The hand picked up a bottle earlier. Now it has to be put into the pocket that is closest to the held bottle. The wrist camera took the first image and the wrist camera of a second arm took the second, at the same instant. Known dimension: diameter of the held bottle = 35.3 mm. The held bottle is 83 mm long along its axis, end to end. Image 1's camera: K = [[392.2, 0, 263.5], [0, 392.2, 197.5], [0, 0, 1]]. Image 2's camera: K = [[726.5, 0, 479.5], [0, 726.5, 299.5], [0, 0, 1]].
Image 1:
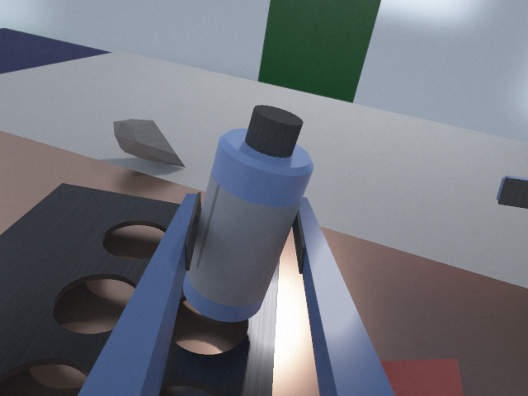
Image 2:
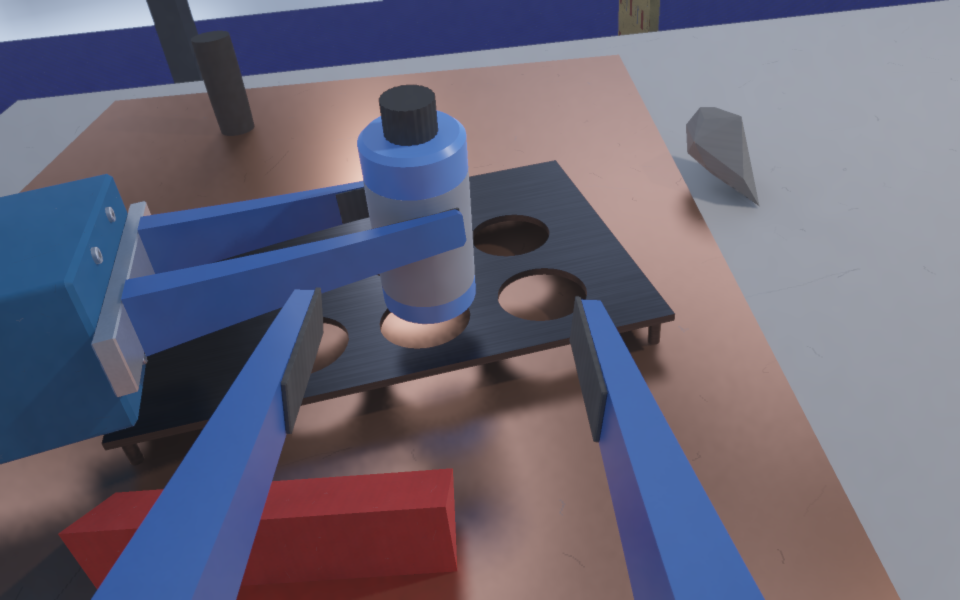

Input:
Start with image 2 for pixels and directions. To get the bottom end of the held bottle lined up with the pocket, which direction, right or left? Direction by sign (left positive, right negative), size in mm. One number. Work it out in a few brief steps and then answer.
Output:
Bottom at (430, 295), pocket at (425, 318)
Gap along the axis ≈ 13.7 mm
Pushed straight in, it lands at (434, 323)
Its miss has a component of 8.8 px right
Scale that way ≈ 2.5 px/mm
Offset = 8.8 / 2.5 = 3.5 mm
So: +3.5
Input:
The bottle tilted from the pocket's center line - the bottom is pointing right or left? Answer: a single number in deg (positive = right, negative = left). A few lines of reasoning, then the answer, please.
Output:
Bottom at (430, 295)
50 mm back along its center line: (417, 187)
If it were straight, that would be at (411, 179)
The difference has a component of 4.2 px right
At about 2.91 px/mm, that's 4.2 / 2.91 = 1.4 mm
Its upper end leans asin(1.4 / 50) = 2° that way, so its bottom points left
So: -2
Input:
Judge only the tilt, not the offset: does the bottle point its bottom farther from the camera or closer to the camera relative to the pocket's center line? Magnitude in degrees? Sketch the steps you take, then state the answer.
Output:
If it were straight, the bottle would be seen about 54° from end-on
It's seen about 48° from end-on
Its upper end leans 54 - 48 = 6° closer to the camera, so its bottom points farther from the camera
So: Farther, 6 degrees
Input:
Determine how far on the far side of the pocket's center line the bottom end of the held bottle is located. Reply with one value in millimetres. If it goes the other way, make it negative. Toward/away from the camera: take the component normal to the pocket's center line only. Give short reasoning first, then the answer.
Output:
Image 2: bottom at (430, 295), pocket at (425, 318)
Image 1: bottom at (222, 294), pocket at (208, 319)
Let g be the gap along the axis, d the offset away from image 2's camera, and s the offset to the right in image 2
s ≈ 3.5 mm
In image 2 it looks 8.3 mm out along the axis: 0.8 g + 0.6 d = 8.3
In image 1 it looks 4.7 mm across the axis (right is positive): -0.98 d + 0.18 s = 4.7
Solving: g = 13.5 mm, d = -4.2 mm
So: -4.2
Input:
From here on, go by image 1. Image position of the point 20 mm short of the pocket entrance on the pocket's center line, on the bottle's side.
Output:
(212, 286)
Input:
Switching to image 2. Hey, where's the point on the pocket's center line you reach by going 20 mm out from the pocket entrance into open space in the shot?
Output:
(418, 278)
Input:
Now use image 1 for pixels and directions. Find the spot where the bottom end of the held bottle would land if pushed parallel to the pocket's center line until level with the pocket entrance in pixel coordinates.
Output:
(219, 316)
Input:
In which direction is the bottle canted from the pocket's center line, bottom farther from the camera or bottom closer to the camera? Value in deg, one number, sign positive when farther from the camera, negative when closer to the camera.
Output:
-1
